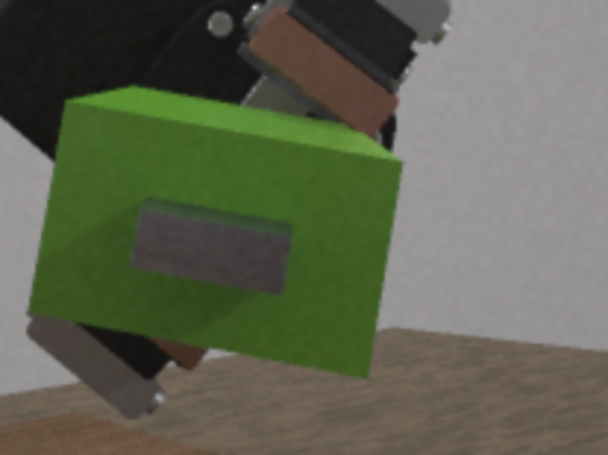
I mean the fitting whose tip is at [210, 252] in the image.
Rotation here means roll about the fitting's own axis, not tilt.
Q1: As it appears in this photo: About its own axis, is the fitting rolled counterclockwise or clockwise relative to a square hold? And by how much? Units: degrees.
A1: Counterclockwise, 28°
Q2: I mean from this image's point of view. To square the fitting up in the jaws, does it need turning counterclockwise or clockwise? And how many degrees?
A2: Clockwise, 28°
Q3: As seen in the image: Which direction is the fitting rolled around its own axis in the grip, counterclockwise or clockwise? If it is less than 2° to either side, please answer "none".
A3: Counterclockwise
